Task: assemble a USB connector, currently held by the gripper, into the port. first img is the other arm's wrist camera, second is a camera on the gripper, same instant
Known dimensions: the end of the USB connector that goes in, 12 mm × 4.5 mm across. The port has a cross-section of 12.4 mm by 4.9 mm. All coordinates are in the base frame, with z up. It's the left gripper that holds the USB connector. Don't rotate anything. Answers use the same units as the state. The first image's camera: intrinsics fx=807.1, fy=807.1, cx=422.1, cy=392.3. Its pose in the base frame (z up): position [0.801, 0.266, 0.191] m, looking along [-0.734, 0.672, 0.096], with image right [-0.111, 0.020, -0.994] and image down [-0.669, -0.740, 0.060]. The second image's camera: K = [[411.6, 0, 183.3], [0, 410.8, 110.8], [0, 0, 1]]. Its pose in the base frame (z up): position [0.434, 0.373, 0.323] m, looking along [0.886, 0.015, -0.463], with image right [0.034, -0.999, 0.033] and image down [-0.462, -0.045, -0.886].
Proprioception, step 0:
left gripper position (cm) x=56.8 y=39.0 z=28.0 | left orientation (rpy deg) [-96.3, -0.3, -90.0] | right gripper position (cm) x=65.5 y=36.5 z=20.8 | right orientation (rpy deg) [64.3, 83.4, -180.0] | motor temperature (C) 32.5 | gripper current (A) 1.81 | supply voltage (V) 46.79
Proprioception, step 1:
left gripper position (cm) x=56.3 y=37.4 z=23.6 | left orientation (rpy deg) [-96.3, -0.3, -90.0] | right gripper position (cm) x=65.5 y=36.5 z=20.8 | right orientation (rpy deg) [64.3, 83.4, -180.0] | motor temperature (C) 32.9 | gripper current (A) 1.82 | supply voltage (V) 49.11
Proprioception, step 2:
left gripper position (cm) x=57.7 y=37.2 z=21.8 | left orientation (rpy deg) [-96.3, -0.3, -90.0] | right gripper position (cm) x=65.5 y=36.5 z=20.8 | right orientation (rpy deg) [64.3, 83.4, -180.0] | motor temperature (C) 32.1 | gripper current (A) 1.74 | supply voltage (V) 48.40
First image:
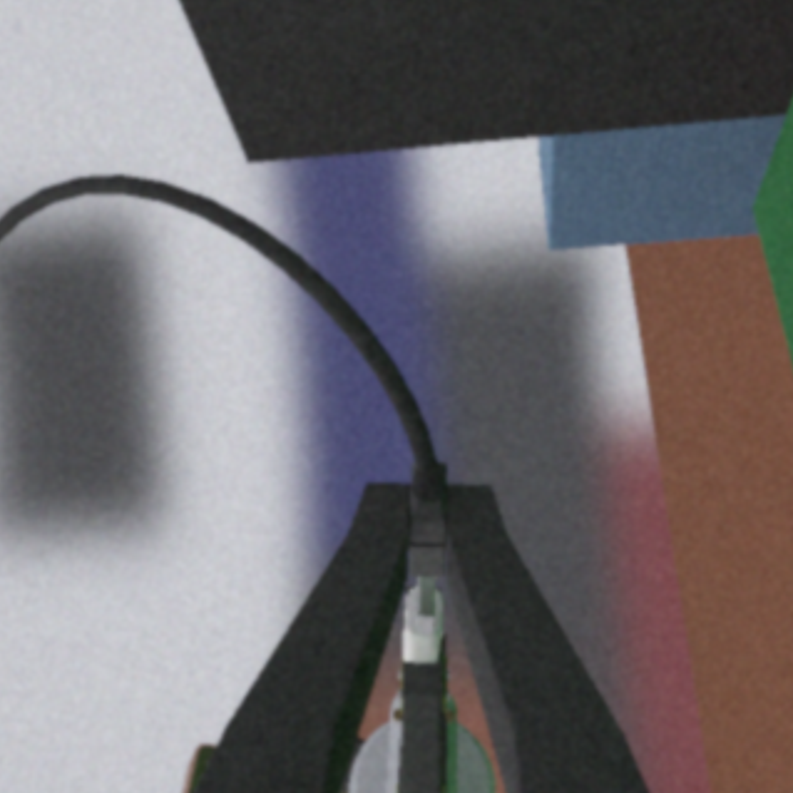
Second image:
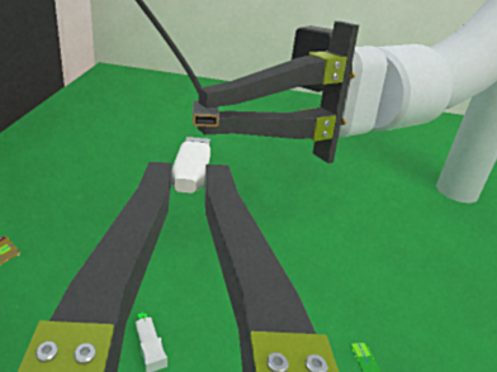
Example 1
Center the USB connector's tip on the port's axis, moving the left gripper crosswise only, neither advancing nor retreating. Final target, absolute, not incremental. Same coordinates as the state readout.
x=57.7 y=36.8 z=21.8

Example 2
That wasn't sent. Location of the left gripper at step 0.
x=56.8 y=39.0 z=28.0

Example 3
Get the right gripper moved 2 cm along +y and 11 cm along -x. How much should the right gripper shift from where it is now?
x=-11.0 y=2.0 z=0.0
